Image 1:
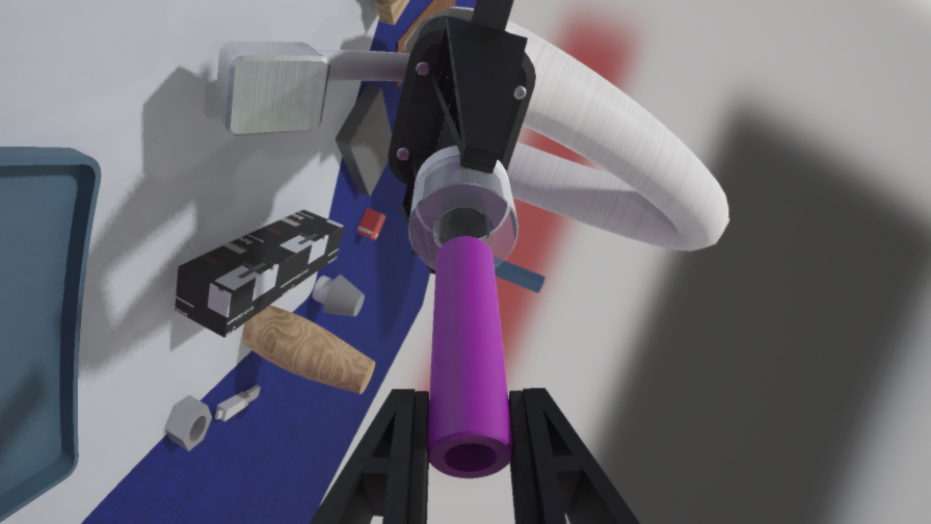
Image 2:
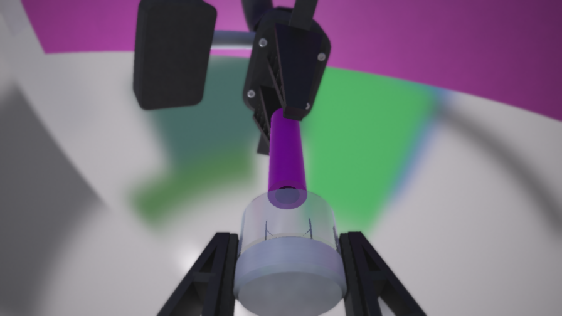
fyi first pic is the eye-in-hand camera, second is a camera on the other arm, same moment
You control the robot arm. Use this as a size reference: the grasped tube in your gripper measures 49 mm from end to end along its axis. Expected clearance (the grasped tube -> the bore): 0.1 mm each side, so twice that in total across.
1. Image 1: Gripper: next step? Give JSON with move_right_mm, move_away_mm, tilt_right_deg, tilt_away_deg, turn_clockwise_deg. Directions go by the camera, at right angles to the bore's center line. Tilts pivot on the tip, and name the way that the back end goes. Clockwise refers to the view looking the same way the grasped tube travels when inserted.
{"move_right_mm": -0.1, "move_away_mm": 0.0, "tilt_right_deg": 0, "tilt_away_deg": 0, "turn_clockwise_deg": 0}
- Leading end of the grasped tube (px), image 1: (464,260)
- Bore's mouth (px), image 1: (463,232)
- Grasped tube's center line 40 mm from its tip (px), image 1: (469,409)
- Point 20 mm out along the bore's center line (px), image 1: (465,285)
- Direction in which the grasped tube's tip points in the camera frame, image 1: [-0.01, -0.57, 0.82]
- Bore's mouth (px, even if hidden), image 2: (288,222)
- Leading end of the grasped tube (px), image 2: (287,195)
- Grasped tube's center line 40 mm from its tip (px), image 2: (285,129)
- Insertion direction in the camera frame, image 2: [0.00, 0.57, -0.82]
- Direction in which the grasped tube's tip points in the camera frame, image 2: [0.00, 0.57, -0.82]
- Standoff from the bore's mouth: 11.4 mm
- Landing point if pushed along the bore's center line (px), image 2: (288,222)
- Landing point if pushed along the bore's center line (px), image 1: (463,232)
